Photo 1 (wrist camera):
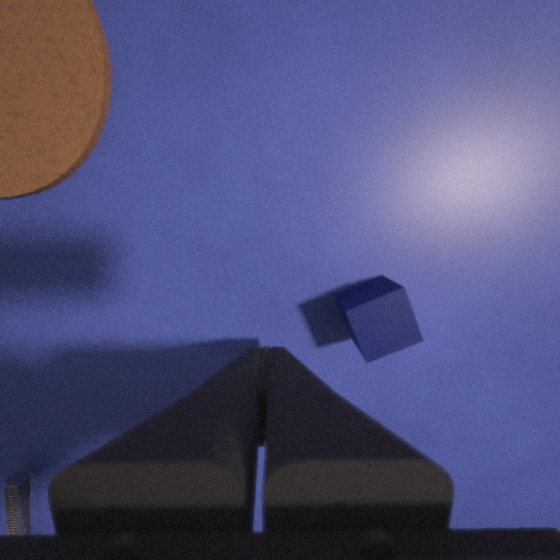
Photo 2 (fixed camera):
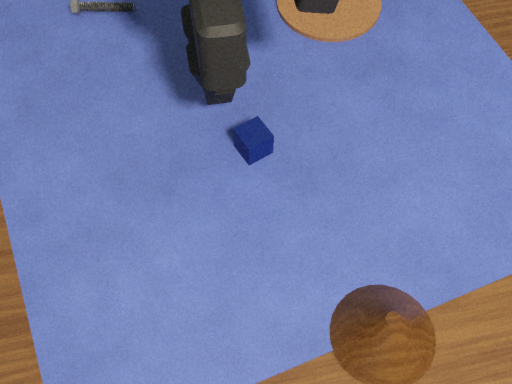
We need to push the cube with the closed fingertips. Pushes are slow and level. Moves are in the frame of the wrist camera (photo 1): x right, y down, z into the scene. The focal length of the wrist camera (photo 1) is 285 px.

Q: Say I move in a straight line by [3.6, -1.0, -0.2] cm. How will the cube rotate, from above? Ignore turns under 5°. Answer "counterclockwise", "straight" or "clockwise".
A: counterclockwise

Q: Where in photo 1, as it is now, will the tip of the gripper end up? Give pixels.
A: [366, 341]

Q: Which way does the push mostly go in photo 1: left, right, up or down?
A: right

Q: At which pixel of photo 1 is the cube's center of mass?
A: [374, 316]

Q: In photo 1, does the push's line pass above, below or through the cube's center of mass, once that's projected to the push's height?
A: Below it
